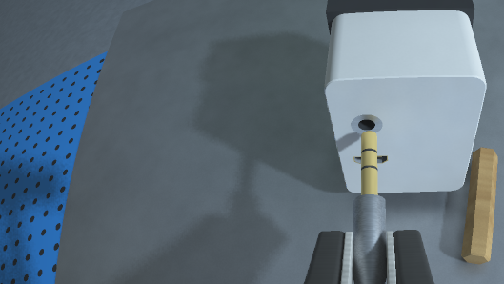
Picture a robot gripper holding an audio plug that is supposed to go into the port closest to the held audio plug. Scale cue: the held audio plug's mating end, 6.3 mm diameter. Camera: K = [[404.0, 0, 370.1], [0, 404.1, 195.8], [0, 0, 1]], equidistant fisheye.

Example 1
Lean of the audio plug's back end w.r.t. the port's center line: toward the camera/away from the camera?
away
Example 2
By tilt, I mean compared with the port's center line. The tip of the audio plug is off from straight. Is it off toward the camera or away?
toward
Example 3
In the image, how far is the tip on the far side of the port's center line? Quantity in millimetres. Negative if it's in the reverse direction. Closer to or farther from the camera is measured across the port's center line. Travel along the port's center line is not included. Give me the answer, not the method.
1
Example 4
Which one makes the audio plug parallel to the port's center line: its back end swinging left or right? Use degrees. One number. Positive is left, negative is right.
1
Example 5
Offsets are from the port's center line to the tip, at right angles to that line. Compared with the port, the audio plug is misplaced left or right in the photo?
Right
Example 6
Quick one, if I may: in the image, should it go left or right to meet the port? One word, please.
left
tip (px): (369, 133)
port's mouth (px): (366, 124)
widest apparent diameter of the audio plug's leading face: 11 px
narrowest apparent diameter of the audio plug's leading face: 6 px
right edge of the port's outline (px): (375, 125)
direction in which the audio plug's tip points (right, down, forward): [-0.01, -0.90, 0.43]
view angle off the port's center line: 51°
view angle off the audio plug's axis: 56°
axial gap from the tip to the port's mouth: 3 mm
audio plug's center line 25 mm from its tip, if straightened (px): (368, 187)
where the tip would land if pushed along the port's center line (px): (369, 127)
